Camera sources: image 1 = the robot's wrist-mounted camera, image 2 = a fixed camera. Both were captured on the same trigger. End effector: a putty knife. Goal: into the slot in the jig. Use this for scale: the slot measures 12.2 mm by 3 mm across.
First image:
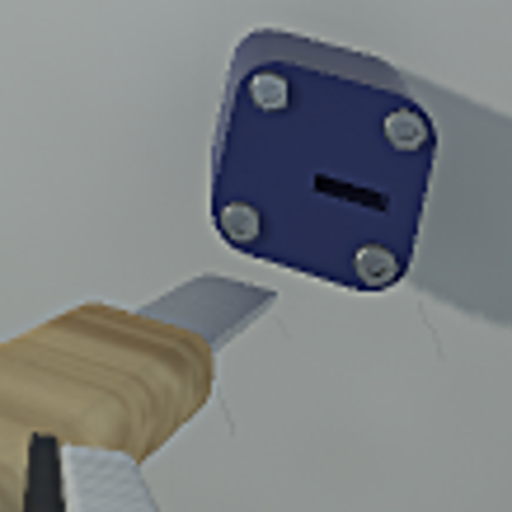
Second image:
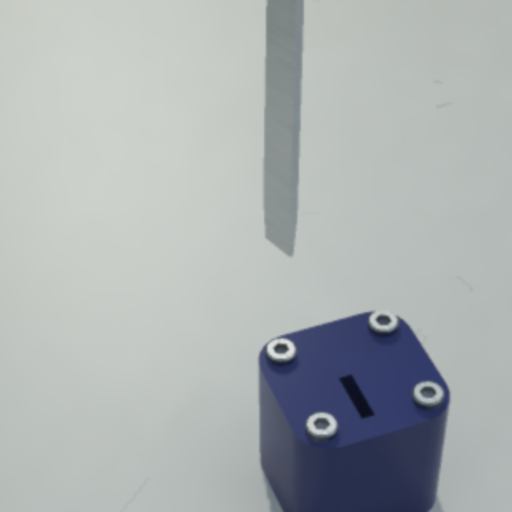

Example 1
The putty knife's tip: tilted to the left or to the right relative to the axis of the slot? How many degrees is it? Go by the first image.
11° right
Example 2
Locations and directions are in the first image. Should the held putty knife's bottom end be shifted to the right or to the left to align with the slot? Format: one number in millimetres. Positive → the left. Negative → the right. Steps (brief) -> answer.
Tip at x=243, y=285, slot at x=351, y=193
Gap along the axis ≈ 30.2 mm
Pushed straight in, it lands at x=239, y=221
Its miss has a component of 116.4 px to the left
Scale that way ≈ 5.94 px/mm
Offset = 116.4 / 5.94 = 19.6 mm
=> -19.6
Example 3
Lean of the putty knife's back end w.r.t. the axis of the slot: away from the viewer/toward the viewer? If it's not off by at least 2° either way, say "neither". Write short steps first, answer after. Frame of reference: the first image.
Tip at x=243, y=285
50 mm back along its center line: x=151, y=346
If it were straight, that would be at x=254, y=449
The difference has a component of 100.6 px toward the viewer
At about 9.12 px/mm, that's 100.6 / 9.12 = 11.0 mm
Its back end leans asin(11.0 / 50) = 13° that way, so its tip points away from the viewer
=> Toward
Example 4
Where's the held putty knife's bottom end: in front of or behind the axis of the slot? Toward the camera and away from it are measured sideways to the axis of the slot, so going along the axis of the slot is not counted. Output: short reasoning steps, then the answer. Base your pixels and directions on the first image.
The first image: tip at x=243, y=285, slot at x=351, y=193
The second image: tip at x=279, y=247, slot at x=356, y=396
Let g be the gap along the axis, d the offset away from the first image's camera, and s the offset to the right in the first image
s ≈ -19.6 mm
In the first image it looks 9.0 mm out along the axis: 0.29 g + 0.95 d + 0.13 s = 9.0
In the second image it looks 28.0 mm out along the axis: 0.67 g - 0.56 d - 0.48 s = 28.0
Solving: g = 30.2 mm, d = 2.9 mm
=> Behind
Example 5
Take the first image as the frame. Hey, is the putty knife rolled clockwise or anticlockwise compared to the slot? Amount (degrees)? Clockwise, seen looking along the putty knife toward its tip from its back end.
7° anticlockwise
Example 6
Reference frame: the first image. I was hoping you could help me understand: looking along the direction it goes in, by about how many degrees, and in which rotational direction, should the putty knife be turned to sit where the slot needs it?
7° clockwise
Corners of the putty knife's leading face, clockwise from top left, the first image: x=211, y=273, x=276, y=291, x=276, y=297, x=210, y=279
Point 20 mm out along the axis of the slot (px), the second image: x=361, y=327
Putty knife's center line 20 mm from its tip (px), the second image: x=281, y=148
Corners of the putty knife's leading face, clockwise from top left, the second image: x=265, y=237, x=269, y=237, x=293, y=256, x=289, y=257
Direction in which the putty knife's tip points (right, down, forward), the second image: [-0.02, 0.84, 0.54]
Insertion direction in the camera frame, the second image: [0.00, 0.65, 0.76]
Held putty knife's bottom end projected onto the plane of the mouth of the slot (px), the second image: x=279, y=355
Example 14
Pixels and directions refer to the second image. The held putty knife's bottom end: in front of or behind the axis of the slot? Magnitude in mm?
11.1 mm behind
